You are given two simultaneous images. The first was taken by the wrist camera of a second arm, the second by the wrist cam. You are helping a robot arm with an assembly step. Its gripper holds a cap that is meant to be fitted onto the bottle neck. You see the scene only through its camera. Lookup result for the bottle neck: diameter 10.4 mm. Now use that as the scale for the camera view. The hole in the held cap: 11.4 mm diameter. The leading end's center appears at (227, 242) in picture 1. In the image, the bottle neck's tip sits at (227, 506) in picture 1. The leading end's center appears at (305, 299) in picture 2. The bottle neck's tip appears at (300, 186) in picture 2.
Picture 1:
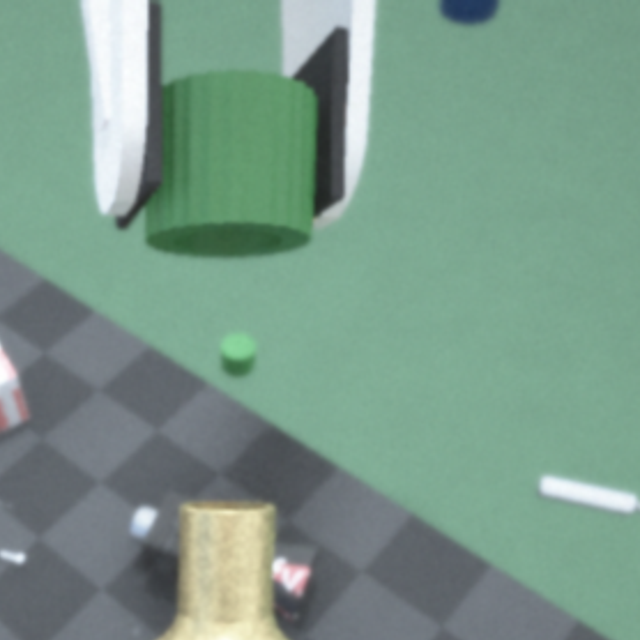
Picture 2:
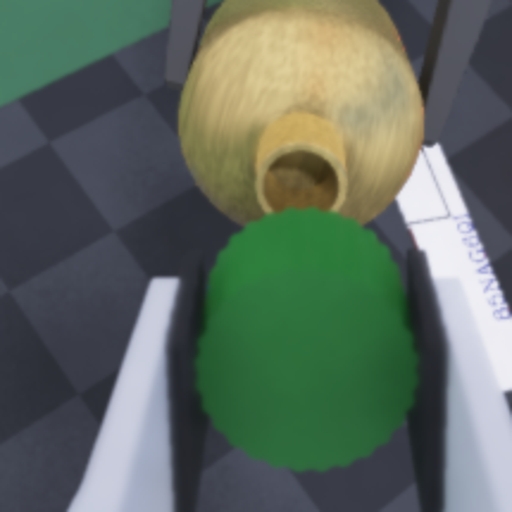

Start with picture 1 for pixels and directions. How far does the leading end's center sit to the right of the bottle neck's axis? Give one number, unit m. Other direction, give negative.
-0.0005
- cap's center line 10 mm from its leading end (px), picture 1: (229, 139)
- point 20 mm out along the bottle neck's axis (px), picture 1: (231, 316)
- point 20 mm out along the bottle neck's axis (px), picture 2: (301, 258)
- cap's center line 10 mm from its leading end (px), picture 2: (305, 353)
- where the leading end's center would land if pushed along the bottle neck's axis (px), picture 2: (303, 192)
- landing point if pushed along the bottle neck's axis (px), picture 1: (222, 505)
